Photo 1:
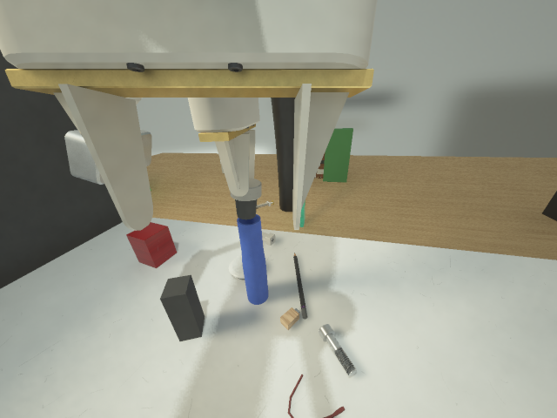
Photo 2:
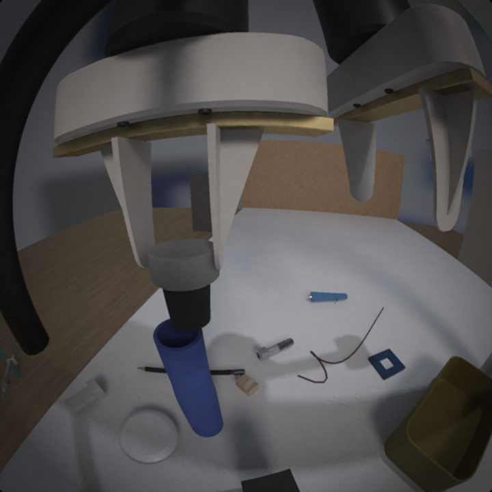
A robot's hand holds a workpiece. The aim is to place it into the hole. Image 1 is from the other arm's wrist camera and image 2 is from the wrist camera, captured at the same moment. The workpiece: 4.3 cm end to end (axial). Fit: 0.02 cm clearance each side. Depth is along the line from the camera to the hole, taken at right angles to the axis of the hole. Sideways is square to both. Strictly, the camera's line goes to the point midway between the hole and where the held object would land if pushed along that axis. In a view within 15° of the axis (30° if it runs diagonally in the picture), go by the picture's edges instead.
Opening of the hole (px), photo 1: [248, 219]
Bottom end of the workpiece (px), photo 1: [246, 214]
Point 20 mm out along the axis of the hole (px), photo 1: [247, 205]
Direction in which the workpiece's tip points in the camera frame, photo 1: [-0.06, 0.89, 0.46]
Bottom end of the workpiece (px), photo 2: [190, 318]
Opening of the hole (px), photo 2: [177, 332]
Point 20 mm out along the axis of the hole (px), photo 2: [171, 307]
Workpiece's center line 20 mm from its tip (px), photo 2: [186, 288]
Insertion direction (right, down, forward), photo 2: [0.00, 0.93, 0.36]
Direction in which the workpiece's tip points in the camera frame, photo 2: [0.00, 0.96, 0.27]
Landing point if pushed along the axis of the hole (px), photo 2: [193, 333]
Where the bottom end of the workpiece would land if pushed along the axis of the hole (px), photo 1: [247, 223]
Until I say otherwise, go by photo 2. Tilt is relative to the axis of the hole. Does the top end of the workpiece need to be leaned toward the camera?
Yes
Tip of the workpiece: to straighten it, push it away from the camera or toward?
Away
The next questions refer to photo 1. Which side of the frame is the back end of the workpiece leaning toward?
Right
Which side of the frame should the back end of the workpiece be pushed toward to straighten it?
Left
